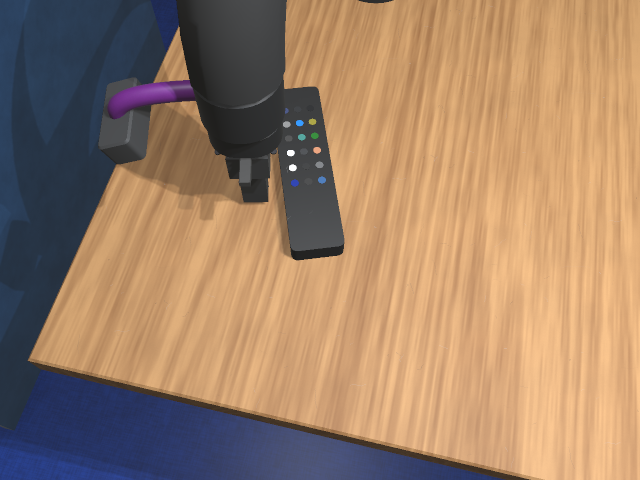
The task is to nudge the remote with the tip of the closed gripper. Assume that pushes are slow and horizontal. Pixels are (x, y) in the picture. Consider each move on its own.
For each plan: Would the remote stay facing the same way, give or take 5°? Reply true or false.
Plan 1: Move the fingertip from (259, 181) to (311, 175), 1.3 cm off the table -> false
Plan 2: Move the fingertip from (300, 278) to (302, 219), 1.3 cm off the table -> true
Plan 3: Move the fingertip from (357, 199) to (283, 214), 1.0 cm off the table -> false
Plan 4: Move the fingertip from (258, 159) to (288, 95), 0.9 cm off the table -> false
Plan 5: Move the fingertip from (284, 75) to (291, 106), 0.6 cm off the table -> true
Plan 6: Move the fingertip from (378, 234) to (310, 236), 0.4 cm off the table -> false
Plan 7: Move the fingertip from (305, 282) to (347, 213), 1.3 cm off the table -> false
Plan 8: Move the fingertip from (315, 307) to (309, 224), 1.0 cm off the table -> true
